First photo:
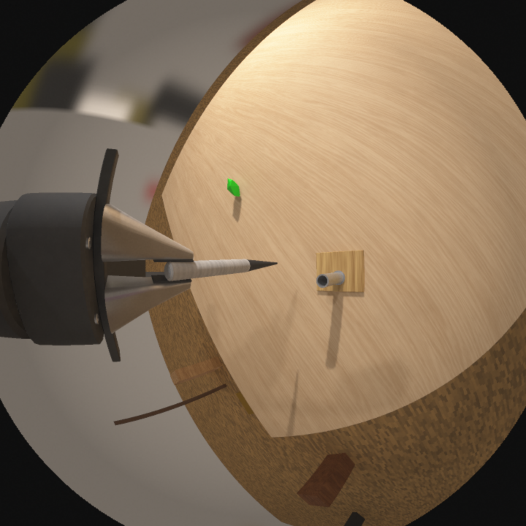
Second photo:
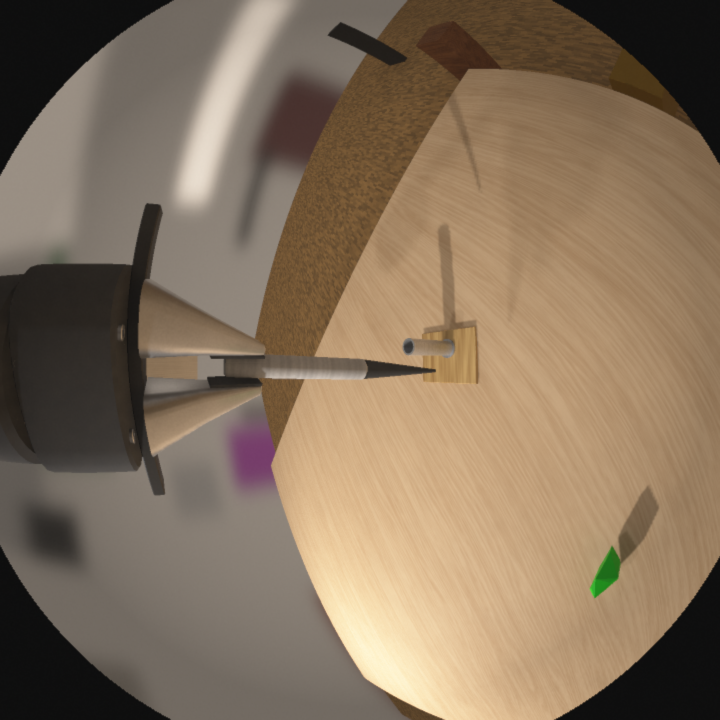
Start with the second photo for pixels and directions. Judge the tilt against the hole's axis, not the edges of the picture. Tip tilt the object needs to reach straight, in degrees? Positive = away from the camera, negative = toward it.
+7°
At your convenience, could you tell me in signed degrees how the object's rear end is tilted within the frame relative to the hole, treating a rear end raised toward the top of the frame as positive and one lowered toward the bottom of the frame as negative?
+3°
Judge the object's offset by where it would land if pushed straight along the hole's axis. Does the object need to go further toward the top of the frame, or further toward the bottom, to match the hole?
Further toward the top
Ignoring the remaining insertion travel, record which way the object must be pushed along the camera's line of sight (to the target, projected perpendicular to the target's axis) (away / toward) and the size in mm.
Away, 41.2 mm
